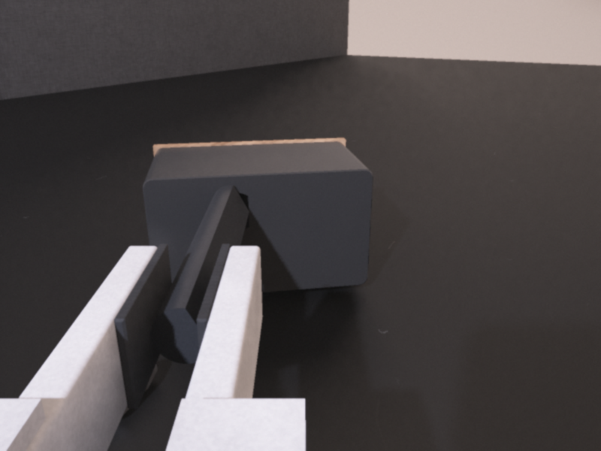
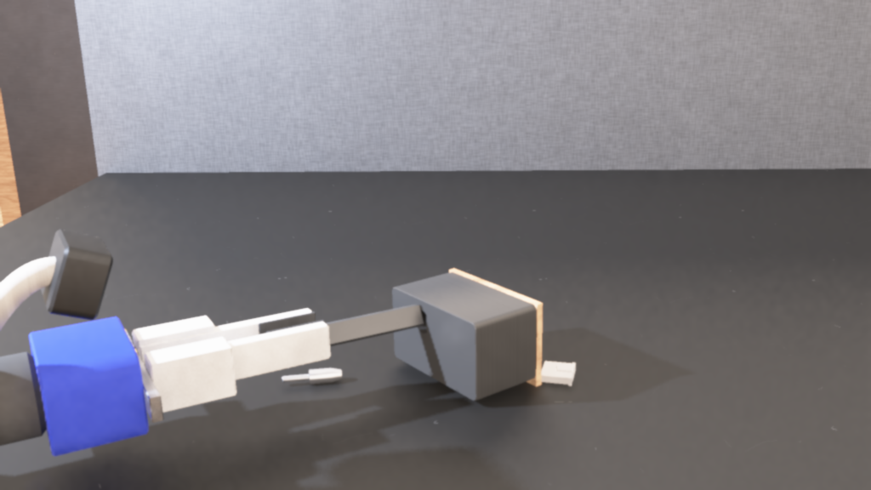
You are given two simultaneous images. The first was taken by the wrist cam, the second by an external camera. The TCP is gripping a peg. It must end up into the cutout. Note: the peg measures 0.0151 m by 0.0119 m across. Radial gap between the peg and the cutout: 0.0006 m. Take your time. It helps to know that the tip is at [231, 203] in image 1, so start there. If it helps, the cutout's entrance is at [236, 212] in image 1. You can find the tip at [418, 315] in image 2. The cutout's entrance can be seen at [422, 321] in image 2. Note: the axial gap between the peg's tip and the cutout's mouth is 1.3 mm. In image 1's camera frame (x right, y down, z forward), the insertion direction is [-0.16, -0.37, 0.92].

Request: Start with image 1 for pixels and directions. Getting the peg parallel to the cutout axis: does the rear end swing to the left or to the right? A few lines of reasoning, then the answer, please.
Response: Tip at [231, 203]
50 mm back along its center line: [211, 259]
If it were straight, that would be at [238, 257]
The difference has a component of 26.3 px to the left
At about 3.33 px/mm, that's 26.3 / 3.33 = 7.9 mm
Its rear end leans asin(7.9 / 50) = 9° that way, so its tip points to the right
So: Right
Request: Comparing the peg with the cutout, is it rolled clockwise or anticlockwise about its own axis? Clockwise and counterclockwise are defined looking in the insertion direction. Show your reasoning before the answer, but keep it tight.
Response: Across its tip, its midline runs from [221, 187] to [241, 219]
Matched to the cutout, that would run from [230, 184] to [232, 221]
So it's rolled about 28° anticlockwise
So: Anticlockwise
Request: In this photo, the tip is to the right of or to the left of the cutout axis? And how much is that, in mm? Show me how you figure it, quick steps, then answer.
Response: Tip at [231, 203], cutout at [236, 212]
Gap along the axis ≈ 1.3 mm
Pushed straight in, it lands at [231, 202]
Its miss has a component of 3.5 px to the left
Scale that way ≈ 2.55 px/mm
Offset = 3.5 / 2.55 = 1.4 mm
So: 1.4 mm left
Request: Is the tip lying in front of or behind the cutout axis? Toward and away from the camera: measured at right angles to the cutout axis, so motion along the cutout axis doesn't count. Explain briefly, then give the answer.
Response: Image 1: tip at [231, 203], cutout at [236, 212]
Image 2: tip at [418, 315], cutout at [422, 321]
Let g be the gap along the axis, d the offset away from image 1's camera, and s the offset to the right in image 1
s ≈ -1.4 mm
In image 1 it looks -3.7 mm out along the axis: 0.35 g + 0.94 d + 0.01 s = -3.7
In image 2 it looks 0.9 mm out along the axis: 0.84 g + 0.21 d - 0.5 s = 0.9
Solving: g = 1.3 mm, d = -4.4 mm
So: In front
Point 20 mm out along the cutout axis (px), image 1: [239, 231]
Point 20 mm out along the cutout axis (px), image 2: [397, 329]
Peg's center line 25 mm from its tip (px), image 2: [384, 322]
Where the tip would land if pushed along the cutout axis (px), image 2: [420, 314]
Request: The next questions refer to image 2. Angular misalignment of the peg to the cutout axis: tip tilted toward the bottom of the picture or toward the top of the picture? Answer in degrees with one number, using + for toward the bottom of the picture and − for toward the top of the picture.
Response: 4
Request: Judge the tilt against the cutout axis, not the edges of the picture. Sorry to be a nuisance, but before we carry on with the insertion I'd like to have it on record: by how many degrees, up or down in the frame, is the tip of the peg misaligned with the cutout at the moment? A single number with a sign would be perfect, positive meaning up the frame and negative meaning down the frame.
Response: -4°
